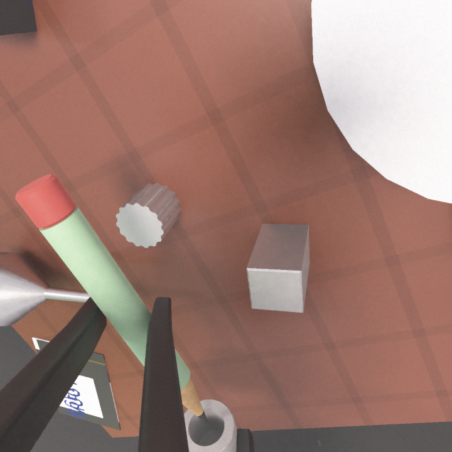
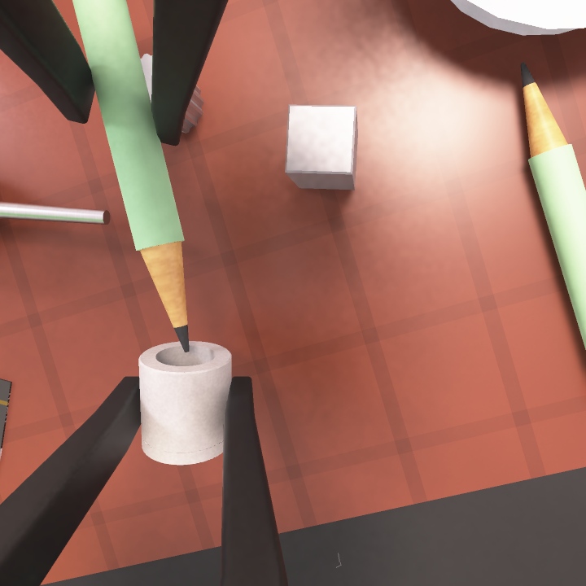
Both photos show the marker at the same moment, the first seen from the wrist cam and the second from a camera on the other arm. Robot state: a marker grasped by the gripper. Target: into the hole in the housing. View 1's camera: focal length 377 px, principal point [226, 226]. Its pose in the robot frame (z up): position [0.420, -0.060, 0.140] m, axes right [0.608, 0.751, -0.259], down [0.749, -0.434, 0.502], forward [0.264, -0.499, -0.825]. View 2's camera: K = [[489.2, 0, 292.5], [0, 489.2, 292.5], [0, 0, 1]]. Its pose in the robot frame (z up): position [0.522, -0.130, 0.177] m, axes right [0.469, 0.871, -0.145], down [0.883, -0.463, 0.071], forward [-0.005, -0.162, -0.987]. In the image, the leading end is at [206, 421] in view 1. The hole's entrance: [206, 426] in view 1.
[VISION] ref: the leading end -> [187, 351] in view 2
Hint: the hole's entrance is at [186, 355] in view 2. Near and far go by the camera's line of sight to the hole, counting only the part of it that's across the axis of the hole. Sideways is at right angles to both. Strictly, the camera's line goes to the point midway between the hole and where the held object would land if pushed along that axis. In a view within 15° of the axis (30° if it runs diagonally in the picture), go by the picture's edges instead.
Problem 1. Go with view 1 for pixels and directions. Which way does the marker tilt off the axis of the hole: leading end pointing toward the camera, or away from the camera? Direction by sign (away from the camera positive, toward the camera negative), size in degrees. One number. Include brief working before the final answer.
Leading end at [206, 421]
50 mm back along its center line: [151, 345]
If it were straight, that would be at [179, 355]
The difference has a component of 25.0 px away from the camera
At about 2.22 px/mm, that's 25.0 / 2.22 = 11.3 mm
Its rear end leans asin(11.3 / 50) = 13° that way, so its leading end points toward the camera
So: -13
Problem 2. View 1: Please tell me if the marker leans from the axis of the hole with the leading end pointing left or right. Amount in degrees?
9° right
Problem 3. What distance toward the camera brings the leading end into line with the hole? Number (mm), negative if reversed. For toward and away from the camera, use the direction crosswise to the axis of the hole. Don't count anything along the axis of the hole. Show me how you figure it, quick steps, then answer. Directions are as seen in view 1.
View 1: leading end at [206, 421], hole at [206, 426]
View 2: leading end at [187, 351], hole at [186, 355]
Let g be the gap along the axis, d the offset away from view 1's camera, and s the offset to the right in view 1
s ≈ 0.8 mm
In view 1 it looks 1.6 mm out along the axis: 0.45 g + 0.89 d = 1.6
In view 2 it looks 0.9 mm out along the axis: 0.94 g + 0.33 d + 0.11 s = 0.9
Solving: g = 0.3 mm, d = 1.7 mm
So: 1.7
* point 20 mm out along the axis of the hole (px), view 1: [196, 403]
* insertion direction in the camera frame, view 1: [0.16, 0.78, 0.61]
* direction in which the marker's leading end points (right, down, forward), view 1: [0.39, 0.80, 0.45]
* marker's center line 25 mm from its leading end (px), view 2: [164, 262]
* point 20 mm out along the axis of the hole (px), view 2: [185, 282]
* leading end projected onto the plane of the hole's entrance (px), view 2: [187, 352]
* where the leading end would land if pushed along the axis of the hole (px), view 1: [206, 422]
